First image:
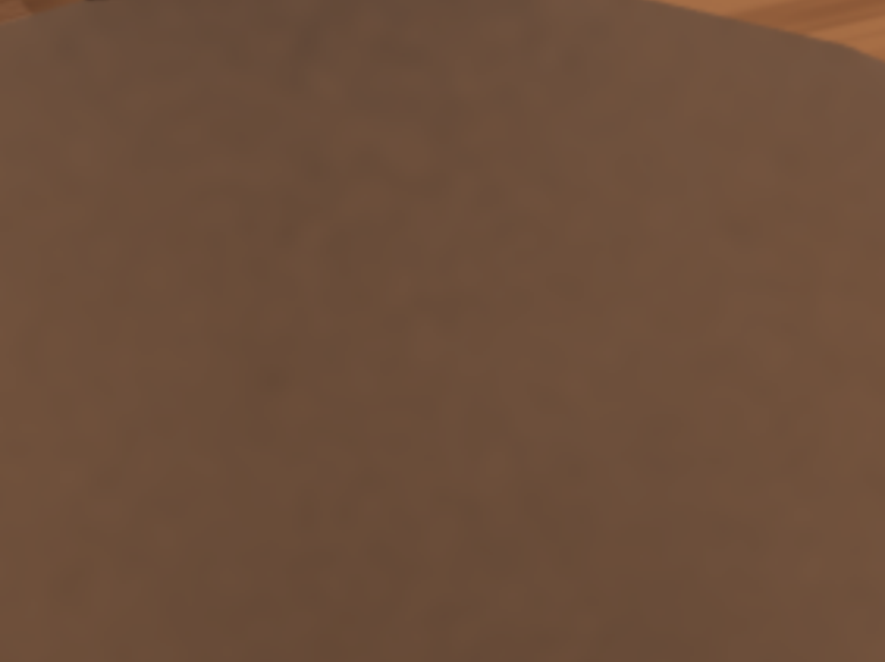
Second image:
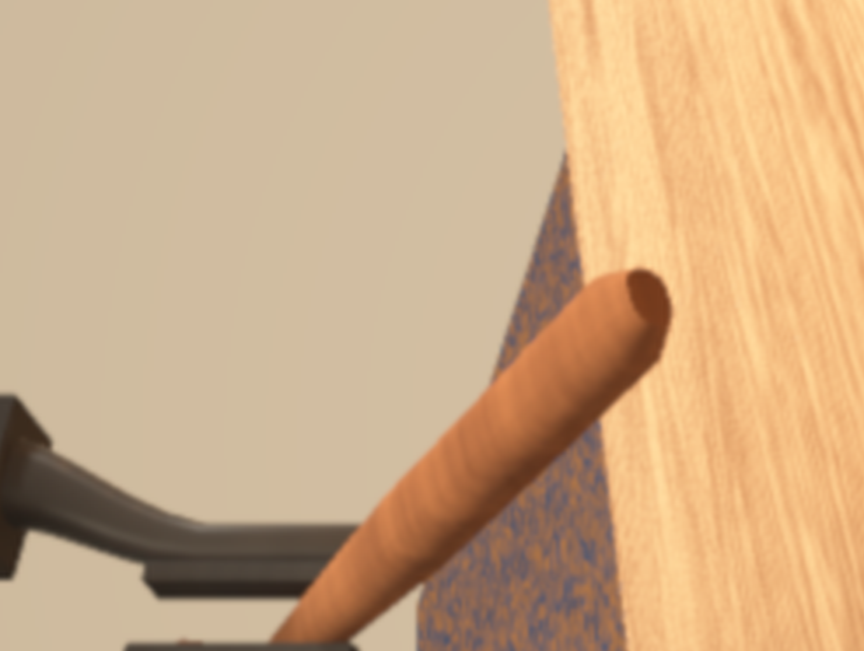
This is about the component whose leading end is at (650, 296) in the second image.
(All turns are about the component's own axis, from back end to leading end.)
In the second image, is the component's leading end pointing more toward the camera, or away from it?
toward

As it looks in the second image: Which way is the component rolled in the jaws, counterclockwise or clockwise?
counterclockwise

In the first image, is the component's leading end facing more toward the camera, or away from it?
away

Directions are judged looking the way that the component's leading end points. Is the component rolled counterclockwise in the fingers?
no

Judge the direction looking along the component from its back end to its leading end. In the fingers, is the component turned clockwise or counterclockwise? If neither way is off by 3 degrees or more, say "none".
clockwise
